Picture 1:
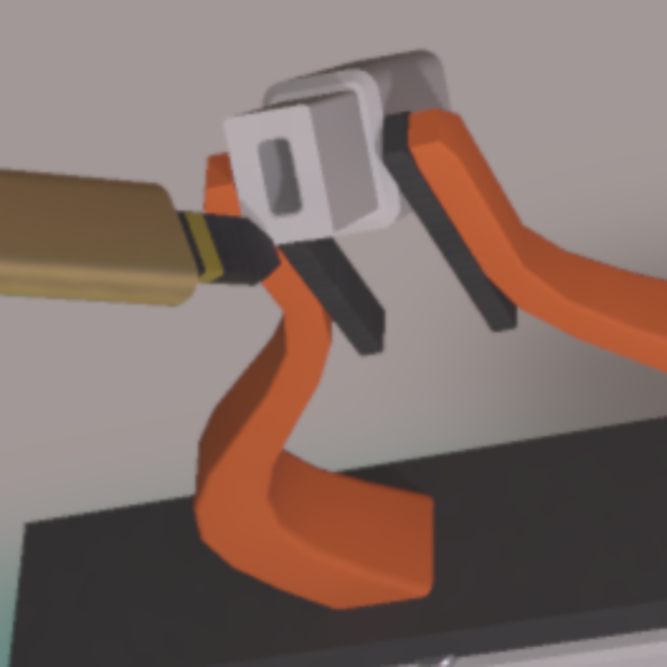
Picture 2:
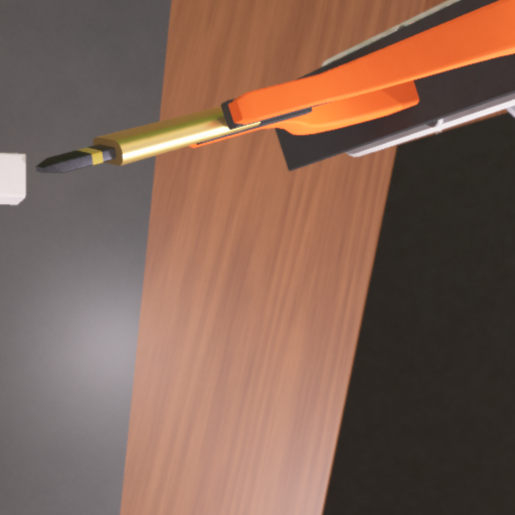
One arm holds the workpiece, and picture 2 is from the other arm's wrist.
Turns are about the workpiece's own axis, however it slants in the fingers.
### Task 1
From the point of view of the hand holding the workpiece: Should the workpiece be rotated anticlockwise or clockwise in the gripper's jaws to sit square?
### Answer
Clockwise
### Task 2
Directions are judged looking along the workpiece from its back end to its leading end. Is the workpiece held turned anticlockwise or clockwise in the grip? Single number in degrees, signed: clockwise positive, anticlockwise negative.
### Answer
-21
